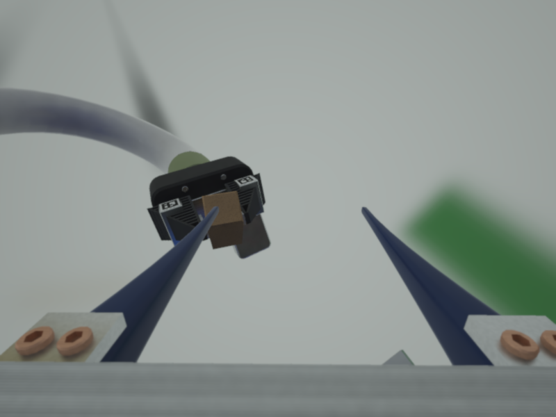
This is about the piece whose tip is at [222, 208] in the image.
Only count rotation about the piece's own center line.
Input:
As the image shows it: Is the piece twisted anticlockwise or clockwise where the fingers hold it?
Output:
clockwise
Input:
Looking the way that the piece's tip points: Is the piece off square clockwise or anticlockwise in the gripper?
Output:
anticlockwise
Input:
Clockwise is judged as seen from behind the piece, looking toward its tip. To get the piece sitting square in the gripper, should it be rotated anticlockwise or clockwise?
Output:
clockwise
